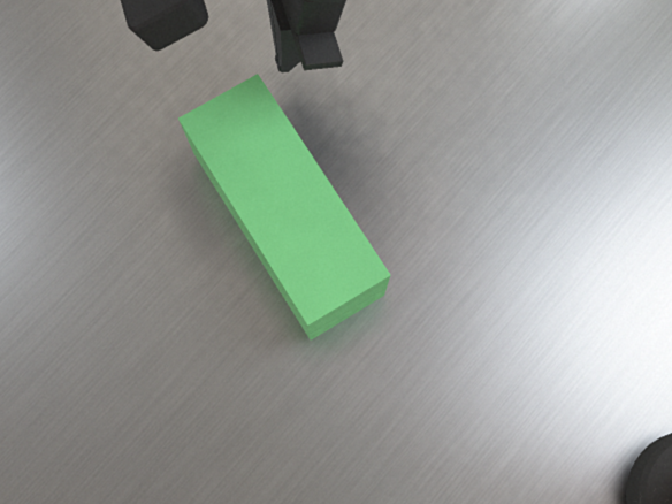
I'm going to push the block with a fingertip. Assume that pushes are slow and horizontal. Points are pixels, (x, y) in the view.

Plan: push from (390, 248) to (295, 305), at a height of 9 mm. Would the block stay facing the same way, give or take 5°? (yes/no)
no
